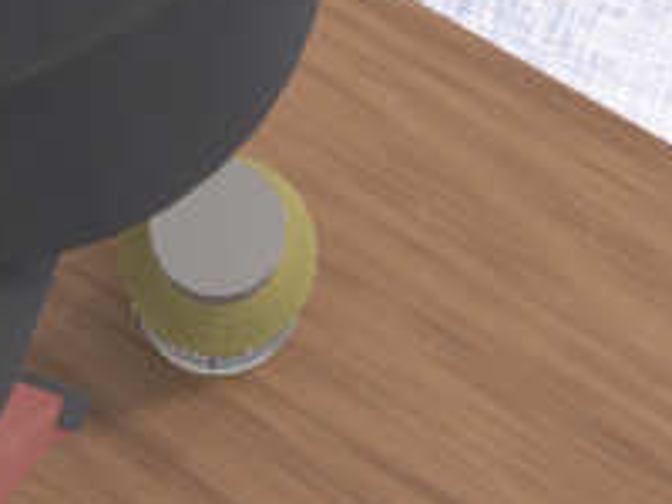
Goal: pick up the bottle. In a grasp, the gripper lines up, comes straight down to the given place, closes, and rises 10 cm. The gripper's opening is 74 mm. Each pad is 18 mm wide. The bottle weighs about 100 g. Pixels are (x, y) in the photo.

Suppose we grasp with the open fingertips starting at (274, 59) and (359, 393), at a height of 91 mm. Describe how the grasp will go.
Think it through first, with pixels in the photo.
Way in: clear.
The fingers overlap it by 16 mm from their tips.
They meet a corner or a slope.
That's too steep for friction to hold.
Answer: It slips out as the fingers close.
